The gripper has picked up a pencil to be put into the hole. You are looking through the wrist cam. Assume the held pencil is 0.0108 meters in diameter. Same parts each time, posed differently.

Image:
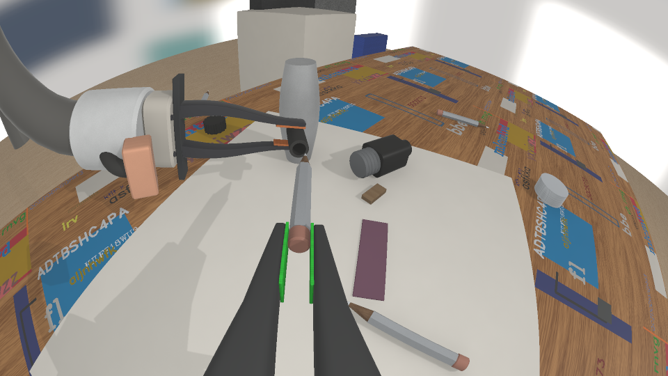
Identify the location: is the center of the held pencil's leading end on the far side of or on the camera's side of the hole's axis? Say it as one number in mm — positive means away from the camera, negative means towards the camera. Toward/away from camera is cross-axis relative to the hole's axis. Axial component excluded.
0.0
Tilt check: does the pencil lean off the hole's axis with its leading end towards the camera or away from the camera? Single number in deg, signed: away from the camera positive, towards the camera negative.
7
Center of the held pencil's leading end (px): [305, 154]
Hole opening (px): [299, 149]

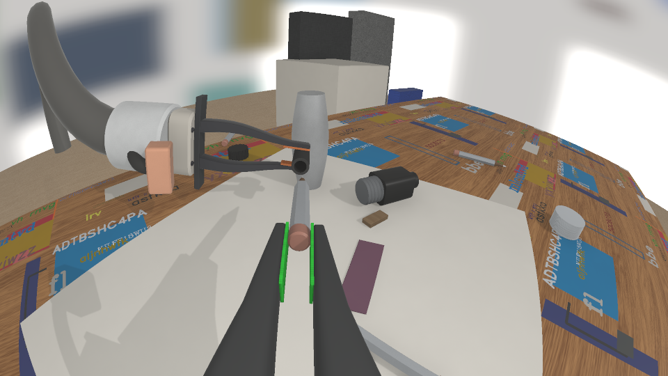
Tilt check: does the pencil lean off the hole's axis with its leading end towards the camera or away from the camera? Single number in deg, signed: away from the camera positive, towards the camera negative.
6
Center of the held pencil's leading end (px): [302, 177]
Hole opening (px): [300, 166]

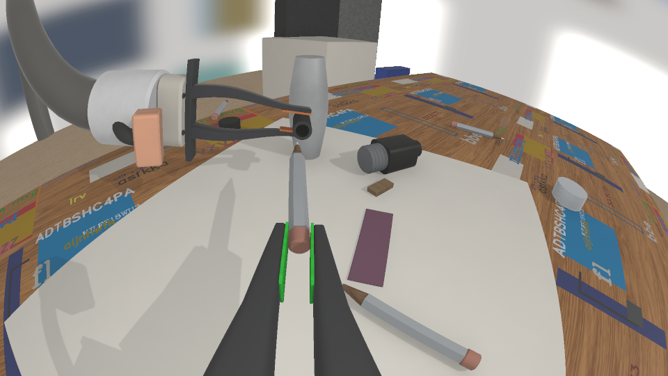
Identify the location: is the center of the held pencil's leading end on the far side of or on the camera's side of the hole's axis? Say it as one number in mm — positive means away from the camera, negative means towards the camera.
3.1
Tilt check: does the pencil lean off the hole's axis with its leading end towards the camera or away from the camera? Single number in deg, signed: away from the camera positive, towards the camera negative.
-8
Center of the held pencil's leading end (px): [297, 142]
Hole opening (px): [302, 130]

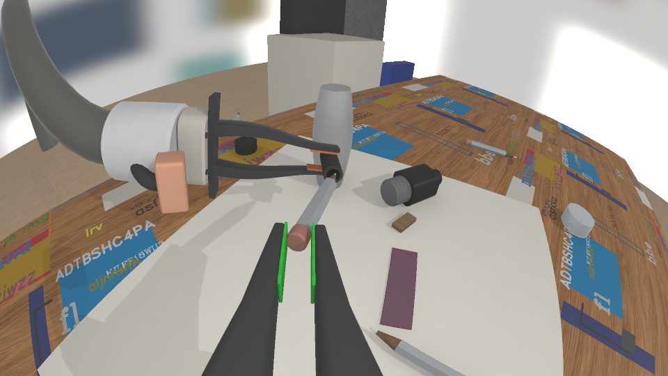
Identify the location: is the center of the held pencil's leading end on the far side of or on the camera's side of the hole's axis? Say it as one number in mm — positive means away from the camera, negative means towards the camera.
-2.5
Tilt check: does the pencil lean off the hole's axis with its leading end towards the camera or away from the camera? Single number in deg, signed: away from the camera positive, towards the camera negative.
14
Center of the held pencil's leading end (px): [335, 173]
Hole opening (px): [333, 175]

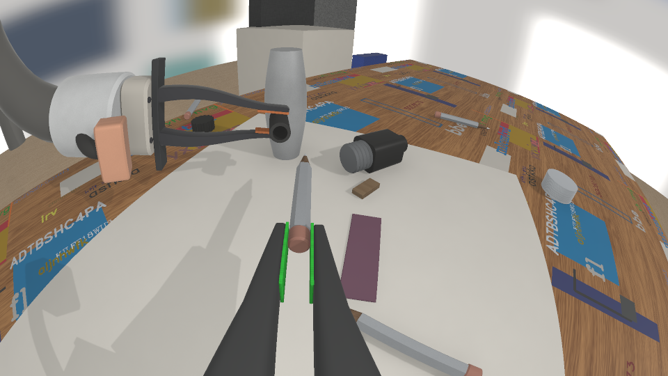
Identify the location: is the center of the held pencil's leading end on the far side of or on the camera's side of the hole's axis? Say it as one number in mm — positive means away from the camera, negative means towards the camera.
21.6
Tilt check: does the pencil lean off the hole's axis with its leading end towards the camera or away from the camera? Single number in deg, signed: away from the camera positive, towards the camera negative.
2
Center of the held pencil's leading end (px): [305, 154]
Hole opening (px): [280, 133]

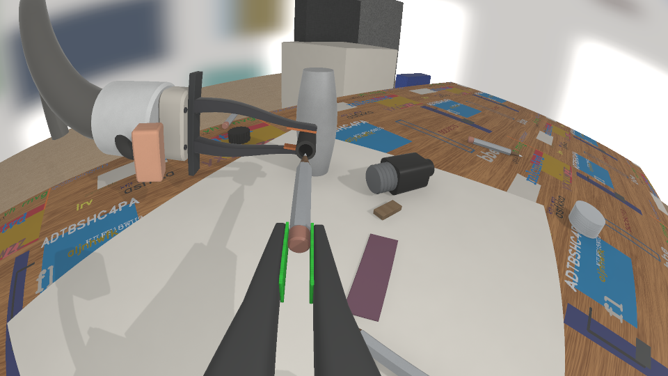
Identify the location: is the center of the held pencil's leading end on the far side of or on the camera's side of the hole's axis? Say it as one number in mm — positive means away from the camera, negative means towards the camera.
2.0
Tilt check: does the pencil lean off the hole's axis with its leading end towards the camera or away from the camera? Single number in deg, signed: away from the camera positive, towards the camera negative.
-3
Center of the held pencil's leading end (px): [305, 154]
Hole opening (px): [305, 150]

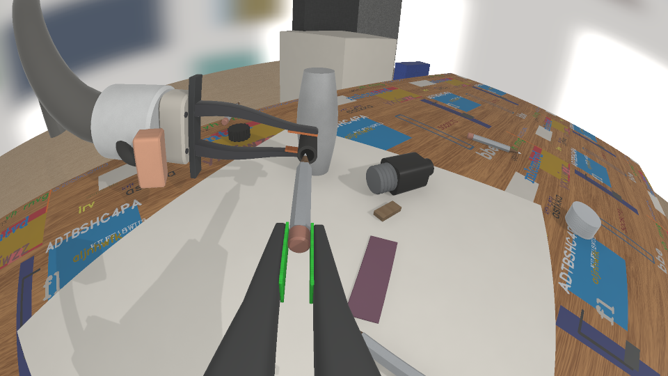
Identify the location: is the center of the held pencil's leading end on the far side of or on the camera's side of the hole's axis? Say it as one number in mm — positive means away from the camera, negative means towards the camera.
-1.9
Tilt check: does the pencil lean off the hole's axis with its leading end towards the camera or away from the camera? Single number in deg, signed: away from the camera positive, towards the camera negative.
0
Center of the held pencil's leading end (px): [305, 154]
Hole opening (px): [307, 155]

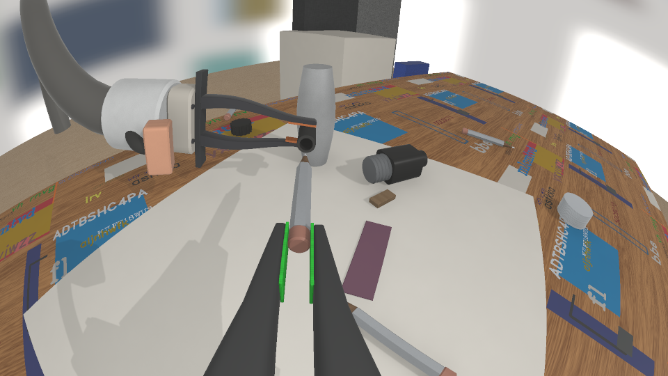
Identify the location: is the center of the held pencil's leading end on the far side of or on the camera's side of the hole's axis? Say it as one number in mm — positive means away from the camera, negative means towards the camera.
0.0
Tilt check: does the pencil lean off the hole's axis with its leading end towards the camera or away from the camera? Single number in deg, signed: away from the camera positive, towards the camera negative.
0
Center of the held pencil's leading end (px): [305, 154]
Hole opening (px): [306, 144]
